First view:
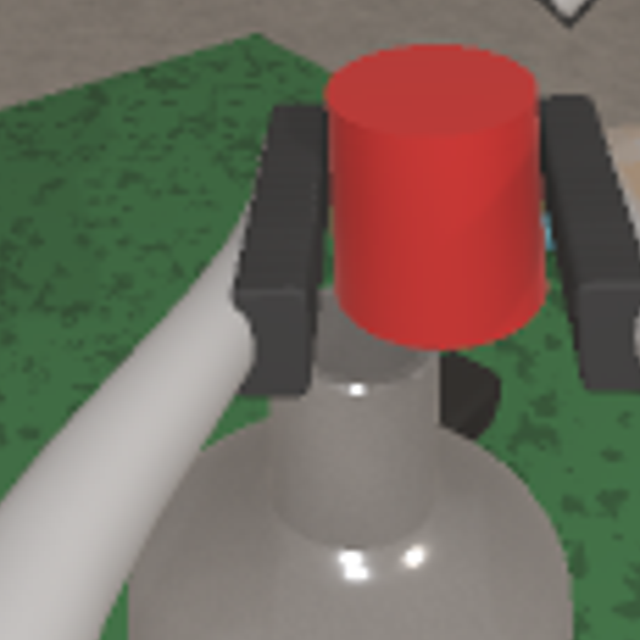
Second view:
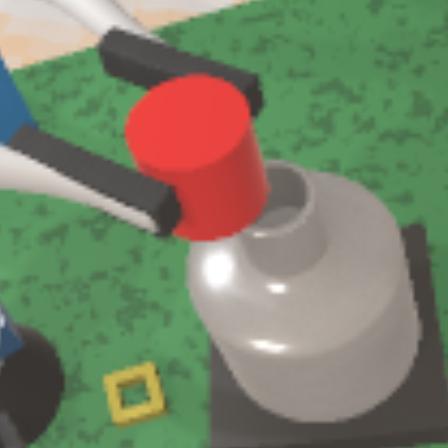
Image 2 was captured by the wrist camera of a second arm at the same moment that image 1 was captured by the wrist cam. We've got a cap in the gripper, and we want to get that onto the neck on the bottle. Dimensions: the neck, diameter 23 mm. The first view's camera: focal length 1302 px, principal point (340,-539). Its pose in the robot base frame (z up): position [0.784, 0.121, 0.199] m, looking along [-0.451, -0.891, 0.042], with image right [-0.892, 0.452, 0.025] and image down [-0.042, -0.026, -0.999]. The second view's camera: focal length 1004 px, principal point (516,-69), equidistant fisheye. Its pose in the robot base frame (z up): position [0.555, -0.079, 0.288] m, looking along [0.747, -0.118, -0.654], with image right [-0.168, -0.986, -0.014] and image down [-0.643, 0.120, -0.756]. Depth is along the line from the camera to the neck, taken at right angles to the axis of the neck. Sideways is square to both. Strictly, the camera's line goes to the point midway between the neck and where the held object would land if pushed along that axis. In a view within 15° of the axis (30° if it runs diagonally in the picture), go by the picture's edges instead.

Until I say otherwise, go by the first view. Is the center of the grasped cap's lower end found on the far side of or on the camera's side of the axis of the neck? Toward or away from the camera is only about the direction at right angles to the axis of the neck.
camera's side

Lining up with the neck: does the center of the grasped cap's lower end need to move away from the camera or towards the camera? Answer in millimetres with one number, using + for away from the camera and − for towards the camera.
7.5

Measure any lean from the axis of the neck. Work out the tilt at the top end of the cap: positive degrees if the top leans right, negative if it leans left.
-4.1°

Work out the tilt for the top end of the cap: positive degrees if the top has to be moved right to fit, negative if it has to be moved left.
+4.1°

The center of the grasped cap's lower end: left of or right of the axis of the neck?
right

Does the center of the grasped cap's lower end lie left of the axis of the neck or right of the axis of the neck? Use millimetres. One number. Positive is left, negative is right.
-11.1
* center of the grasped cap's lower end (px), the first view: (440,283)
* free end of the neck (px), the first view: (355,332)
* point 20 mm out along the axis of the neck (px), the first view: (359,183)
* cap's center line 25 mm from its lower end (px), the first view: (431,89)
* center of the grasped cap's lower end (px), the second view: (210,194)
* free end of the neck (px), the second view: (270,196)
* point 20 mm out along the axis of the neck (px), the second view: (253,147)
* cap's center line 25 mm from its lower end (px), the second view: (187,122)
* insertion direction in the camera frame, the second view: [0.01, 0.76, 0.65]
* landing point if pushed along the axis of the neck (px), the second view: (222,220)
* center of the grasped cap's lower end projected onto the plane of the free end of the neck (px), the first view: (438,373)

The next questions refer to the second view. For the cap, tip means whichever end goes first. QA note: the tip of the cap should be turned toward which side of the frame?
Right

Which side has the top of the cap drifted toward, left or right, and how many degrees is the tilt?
Right, 2.9°
